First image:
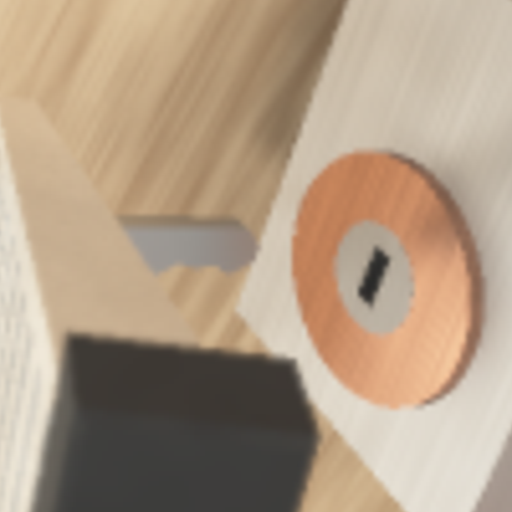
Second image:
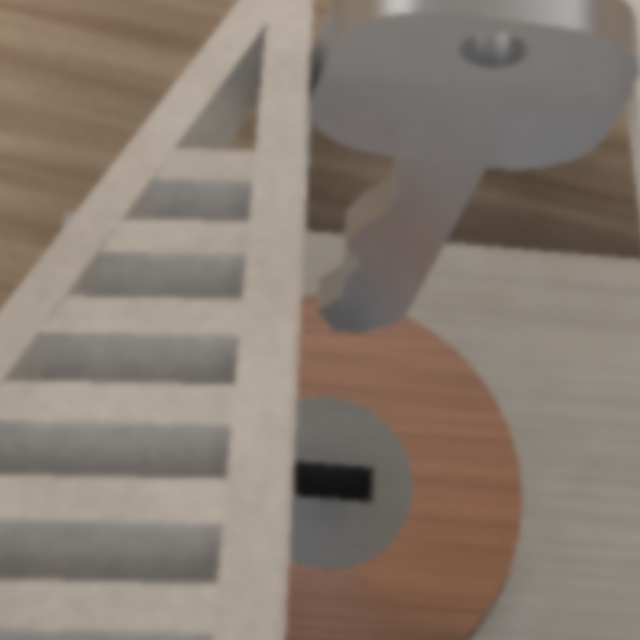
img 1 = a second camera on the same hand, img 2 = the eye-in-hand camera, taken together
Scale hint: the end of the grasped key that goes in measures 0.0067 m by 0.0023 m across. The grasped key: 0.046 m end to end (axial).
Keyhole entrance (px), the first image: [373, 277]
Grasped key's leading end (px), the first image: [251, 248]
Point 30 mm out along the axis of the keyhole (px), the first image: [155, 292]
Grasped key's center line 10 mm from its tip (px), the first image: [185, 247]
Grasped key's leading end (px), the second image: [348, 316]
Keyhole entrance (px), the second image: [325, 481]
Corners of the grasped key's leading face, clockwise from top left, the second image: [334, 298], [362, 301], [361, 333], [333, 330]
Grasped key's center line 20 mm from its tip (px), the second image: [409, 193]
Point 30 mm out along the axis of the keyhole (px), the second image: [362, 284]
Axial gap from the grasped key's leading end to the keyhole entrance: 13 mm
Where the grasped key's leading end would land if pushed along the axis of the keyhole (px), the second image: [332, 399]
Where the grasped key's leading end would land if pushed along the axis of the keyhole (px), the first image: [341, 242]
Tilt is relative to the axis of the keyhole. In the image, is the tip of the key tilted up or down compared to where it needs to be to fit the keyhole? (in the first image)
down
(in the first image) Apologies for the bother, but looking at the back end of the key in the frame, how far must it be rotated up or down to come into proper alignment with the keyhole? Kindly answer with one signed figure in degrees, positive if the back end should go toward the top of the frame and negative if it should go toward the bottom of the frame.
-3°
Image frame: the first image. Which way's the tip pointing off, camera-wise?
Away from the camera.
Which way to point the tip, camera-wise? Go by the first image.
Toward the camera.
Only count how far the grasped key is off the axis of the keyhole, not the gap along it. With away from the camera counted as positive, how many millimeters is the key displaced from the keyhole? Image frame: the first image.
5 mm
